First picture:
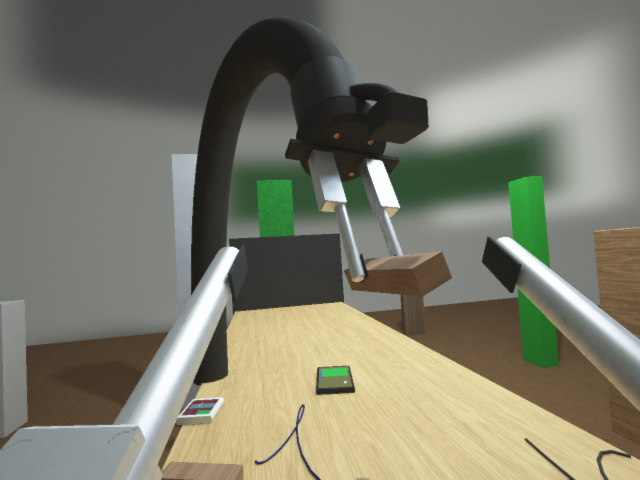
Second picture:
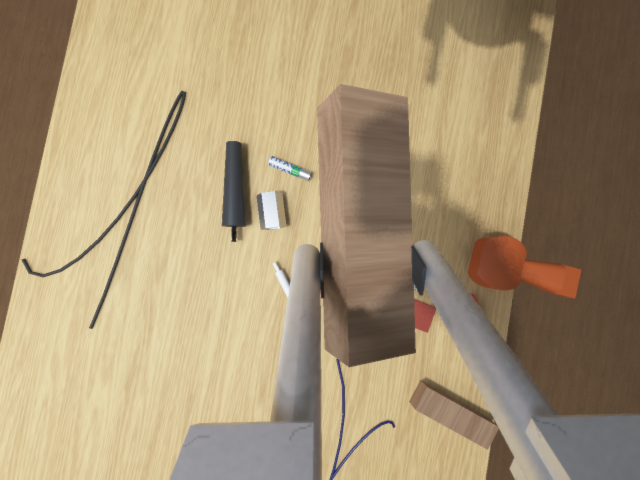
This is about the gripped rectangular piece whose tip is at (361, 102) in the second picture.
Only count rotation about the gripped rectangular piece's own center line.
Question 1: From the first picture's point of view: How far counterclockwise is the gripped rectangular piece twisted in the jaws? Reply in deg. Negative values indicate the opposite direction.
25
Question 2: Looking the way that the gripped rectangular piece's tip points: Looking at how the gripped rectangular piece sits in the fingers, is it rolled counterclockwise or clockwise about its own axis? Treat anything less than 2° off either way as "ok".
Clockwise
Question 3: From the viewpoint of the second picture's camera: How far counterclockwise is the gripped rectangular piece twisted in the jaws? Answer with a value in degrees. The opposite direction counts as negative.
-25
